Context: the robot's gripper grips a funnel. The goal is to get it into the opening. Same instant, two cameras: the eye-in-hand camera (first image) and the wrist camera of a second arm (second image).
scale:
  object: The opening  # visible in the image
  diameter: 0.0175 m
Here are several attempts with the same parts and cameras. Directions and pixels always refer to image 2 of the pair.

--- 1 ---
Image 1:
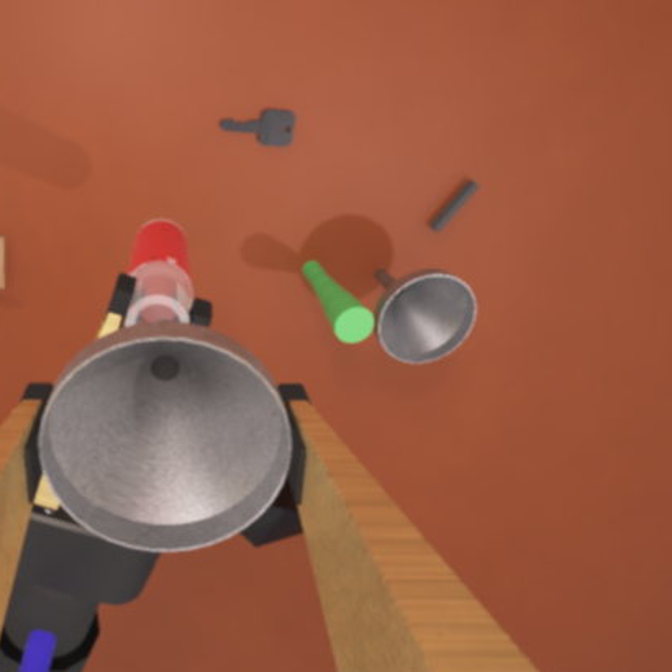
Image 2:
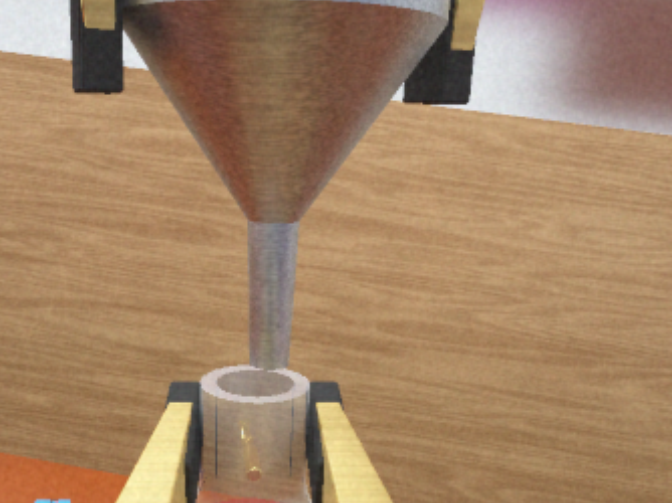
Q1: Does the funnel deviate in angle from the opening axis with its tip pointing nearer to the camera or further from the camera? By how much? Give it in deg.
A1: 0 degrees
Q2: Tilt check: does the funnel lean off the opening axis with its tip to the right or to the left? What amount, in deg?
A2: 0 degrees
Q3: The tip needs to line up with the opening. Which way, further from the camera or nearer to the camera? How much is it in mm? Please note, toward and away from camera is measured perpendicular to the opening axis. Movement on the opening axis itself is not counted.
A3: 0.8 mm nearer
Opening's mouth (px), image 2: (255, 382)
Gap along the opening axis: 4.3 mm

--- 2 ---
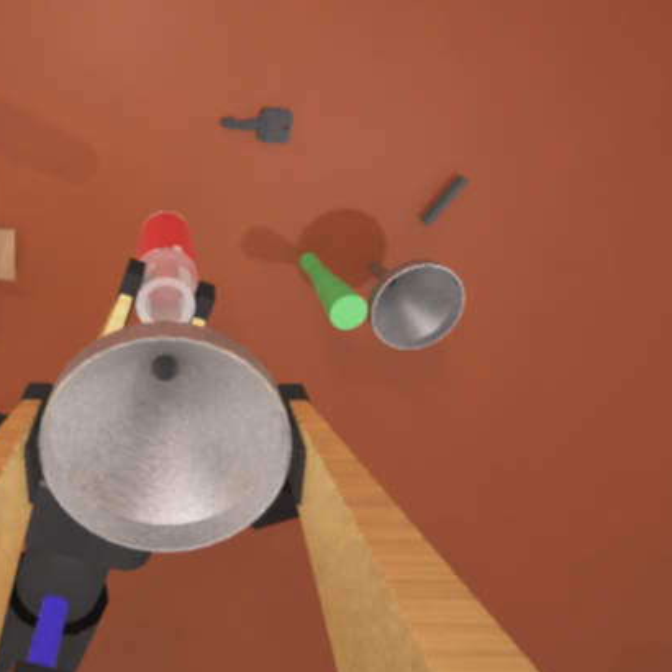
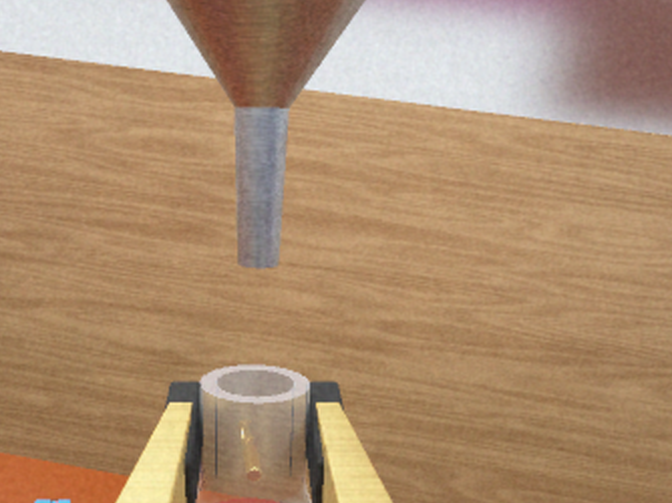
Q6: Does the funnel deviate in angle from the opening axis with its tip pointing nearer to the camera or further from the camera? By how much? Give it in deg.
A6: 0 degrees
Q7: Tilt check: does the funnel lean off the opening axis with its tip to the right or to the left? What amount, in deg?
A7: 0 degrees
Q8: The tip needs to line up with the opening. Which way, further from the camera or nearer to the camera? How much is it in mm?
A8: 0.0 mm
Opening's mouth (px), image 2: (255, 382)
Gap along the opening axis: 26.8 mm

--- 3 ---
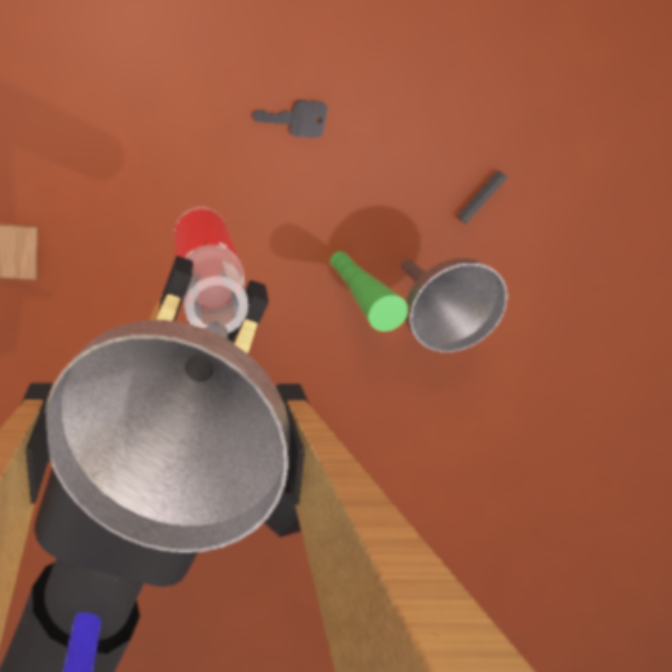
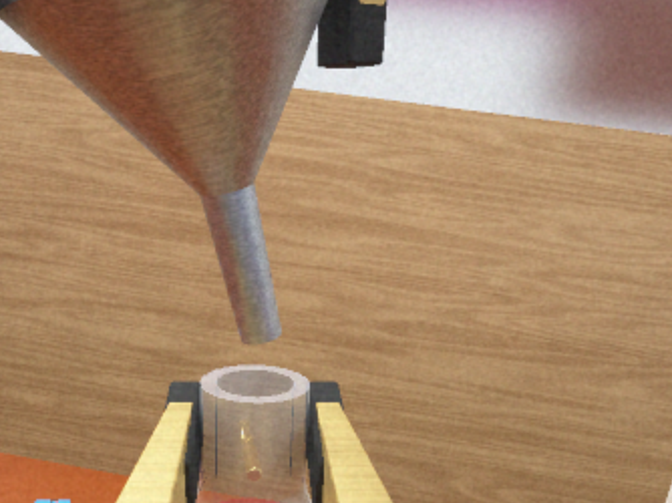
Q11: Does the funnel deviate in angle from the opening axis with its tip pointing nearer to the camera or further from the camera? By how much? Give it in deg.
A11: 5 degrees further
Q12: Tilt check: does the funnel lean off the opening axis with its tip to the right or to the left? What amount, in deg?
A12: 14 degrees right
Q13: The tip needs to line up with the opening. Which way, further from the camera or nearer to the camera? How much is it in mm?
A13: 5.5 mm further
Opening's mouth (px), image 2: (255, 382)
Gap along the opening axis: 12.5 mm

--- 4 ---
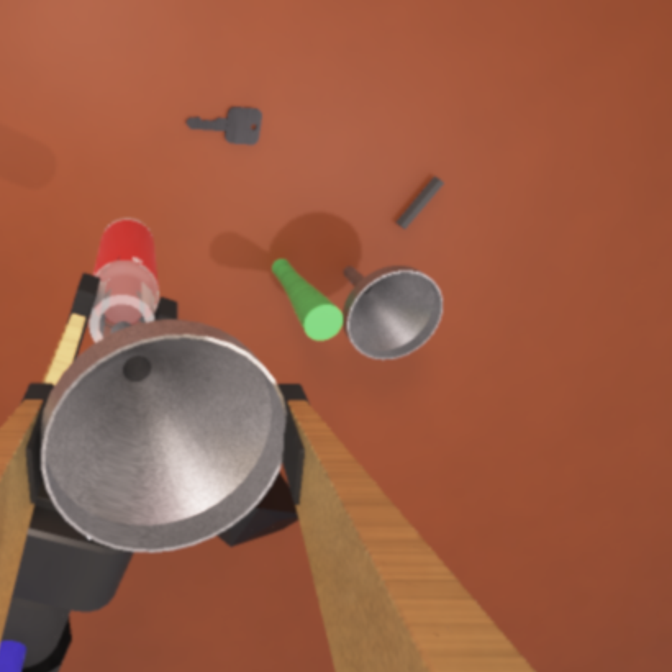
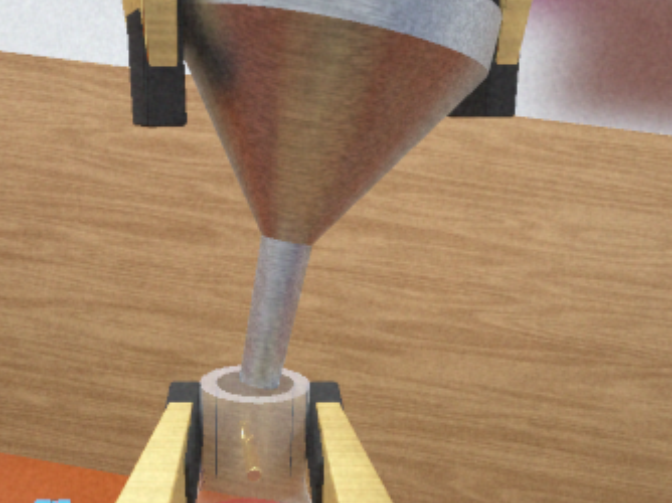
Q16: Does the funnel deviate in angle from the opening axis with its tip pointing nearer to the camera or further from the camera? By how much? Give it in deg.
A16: 4 degrees nearer
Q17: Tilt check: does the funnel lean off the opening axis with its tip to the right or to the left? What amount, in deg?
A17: 9 degrees left
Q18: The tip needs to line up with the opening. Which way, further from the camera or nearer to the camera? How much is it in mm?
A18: 2.1 mm further
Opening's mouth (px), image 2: (255, 382)
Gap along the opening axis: 0.9 mm

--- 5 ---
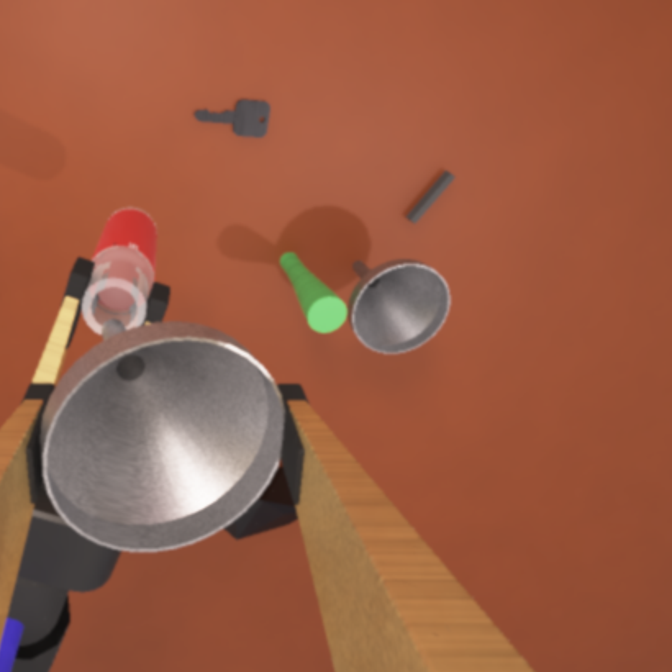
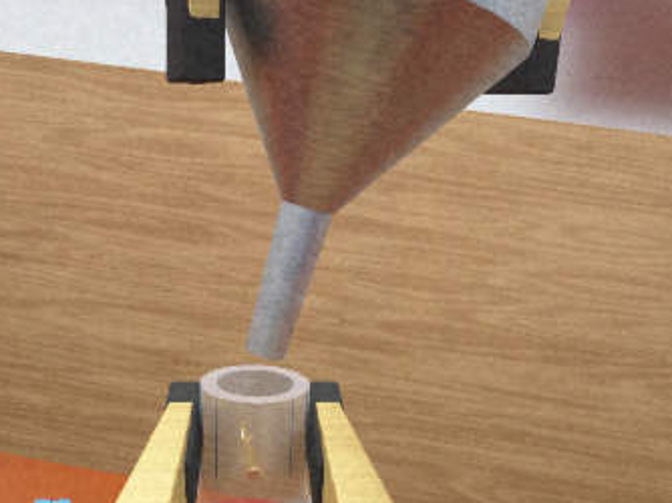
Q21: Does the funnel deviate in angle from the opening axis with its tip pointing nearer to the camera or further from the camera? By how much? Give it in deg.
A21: 4 degrees nearer
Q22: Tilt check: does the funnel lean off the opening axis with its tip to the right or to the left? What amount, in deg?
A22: 15 degrees left
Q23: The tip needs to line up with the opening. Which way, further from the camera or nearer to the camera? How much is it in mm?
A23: 4.9 mm further
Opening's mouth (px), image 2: (255, 382)
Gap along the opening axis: 8.6 mm

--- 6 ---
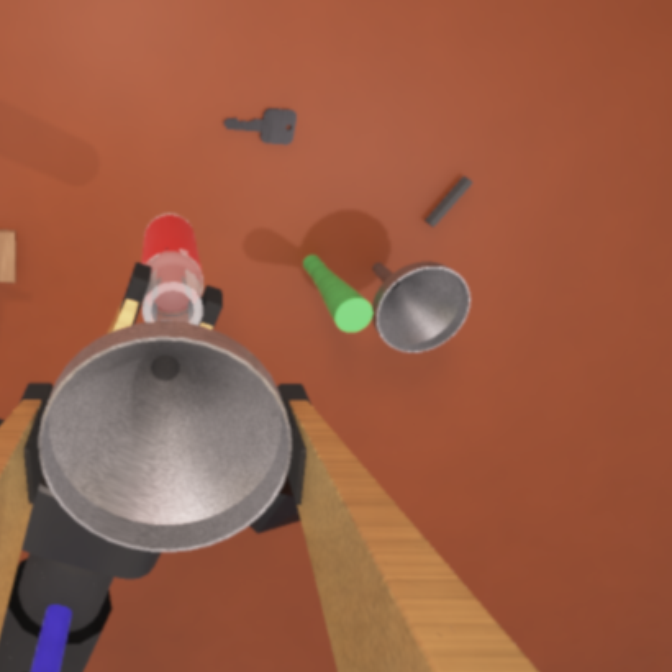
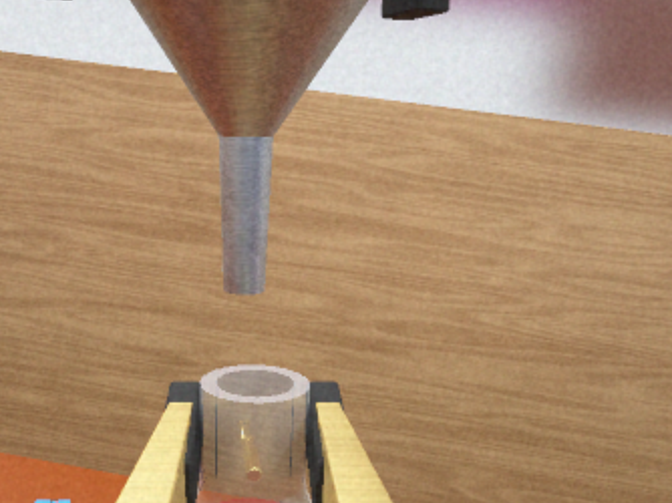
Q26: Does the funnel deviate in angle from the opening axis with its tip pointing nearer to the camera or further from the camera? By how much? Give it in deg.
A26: 0 degrees
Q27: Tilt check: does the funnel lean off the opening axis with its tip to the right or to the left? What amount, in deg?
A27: 0 degrees
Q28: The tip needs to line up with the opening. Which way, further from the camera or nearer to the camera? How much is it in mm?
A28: 0.7 mm further
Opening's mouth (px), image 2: (255, 382)
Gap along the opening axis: 21.2 mm
